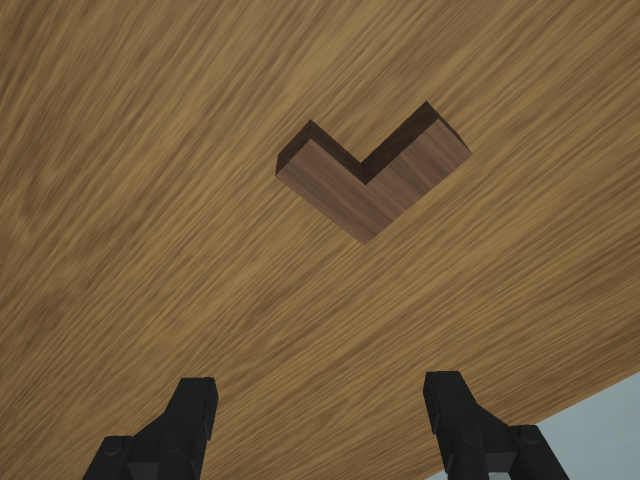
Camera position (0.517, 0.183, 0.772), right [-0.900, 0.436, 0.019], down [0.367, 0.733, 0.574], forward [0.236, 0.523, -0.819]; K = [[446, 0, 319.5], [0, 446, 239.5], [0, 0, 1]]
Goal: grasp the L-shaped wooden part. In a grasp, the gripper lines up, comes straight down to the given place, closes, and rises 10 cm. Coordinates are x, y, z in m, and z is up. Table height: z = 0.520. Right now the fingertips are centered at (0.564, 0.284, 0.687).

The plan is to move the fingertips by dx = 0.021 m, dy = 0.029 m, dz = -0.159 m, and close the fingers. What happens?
A finger hits the L-shaped wooden part on the way in.

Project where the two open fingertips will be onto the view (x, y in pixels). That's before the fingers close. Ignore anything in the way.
(255, 211) and (353, 208)

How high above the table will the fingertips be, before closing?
0.009 m

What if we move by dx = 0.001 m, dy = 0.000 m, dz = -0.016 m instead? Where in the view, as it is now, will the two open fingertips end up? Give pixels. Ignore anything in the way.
(221, 348) and (410, 343)

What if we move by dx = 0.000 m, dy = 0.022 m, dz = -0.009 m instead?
(256, 401) and (438, 396)
